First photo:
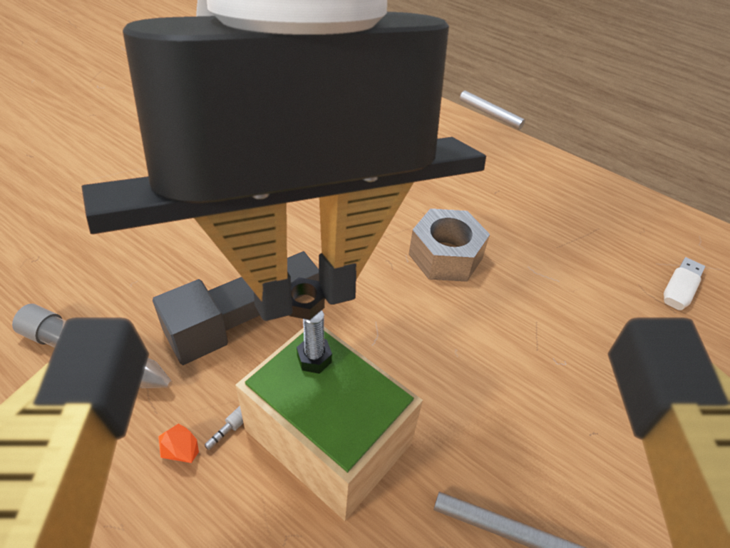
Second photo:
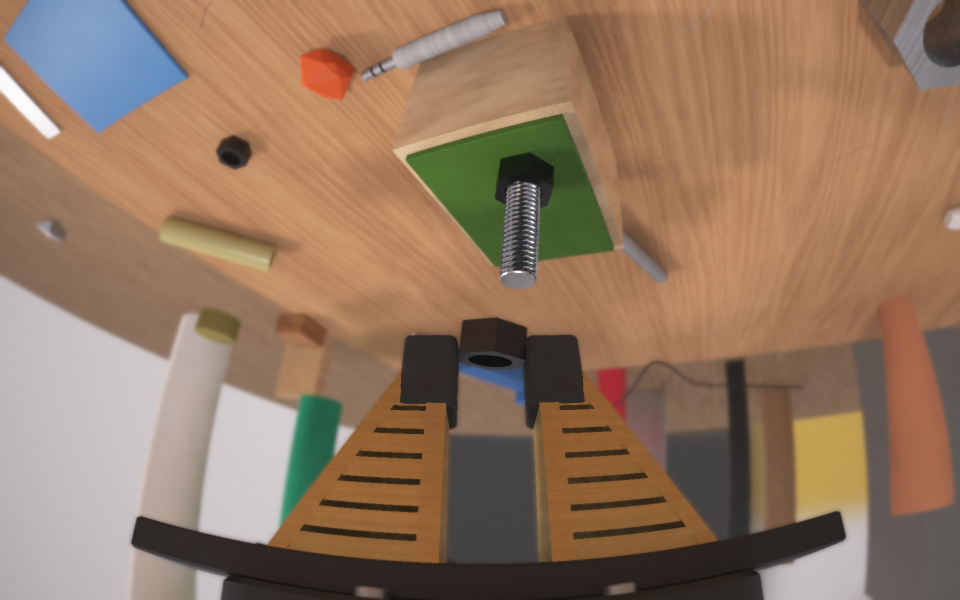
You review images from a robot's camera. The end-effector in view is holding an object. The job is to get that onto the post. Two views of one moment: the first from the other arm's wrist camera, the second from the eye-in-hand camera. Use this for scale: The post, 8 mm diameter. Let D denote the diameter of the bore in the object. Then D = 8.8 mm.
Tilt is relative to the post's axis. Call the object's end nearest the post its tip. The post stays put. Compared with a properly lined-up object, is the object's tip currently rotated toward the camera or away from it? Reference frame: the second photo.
The tip is rotated 3° toward the camera.
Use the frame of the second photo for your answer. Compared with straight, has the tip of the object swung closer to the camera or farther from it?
closer
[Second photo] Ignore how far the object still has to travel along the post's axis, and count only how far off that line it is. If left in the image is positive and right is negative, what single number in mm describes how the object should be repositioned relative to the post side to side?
-4.2 mm
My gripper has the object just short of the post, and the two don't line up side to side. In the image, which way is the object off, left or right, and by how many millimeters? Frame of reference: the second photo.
Left, 4.2 mm
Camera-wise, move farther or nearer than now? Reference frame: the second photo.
Nearer
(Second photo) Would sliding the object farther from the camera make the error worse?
Yes
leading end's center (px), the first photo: (304, 304)
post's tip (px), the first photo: (313, 314)
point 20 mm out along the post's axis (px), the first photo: (312, 279)
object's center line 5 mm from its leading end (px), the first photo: (304, 296)
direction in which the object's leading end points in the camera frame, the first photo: [-0.08, 0.64, 0.76]
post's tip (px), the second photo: (517, 280)
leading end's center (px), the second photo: (493, 328)
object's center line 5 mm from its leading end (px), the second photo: (491, 352)
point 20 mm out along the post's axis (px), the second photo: (510, 373)
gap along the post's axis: 10.3 mm
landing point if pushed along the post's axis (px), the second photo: (497, 283)
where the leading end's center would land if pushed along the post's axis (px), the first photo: (305, 322)
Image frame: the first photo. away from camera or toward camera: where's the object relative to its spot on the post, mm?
toward camera, 3.4 mm
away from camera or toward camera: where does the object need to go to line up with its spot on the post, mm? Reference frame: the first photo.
away from camera, 3.4 mm
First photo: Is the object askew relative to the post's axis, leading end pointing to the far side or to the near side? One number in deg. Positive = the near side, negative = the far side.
-2
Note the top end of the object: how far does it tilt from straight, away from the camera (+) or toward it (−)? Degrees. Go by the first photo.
-2°
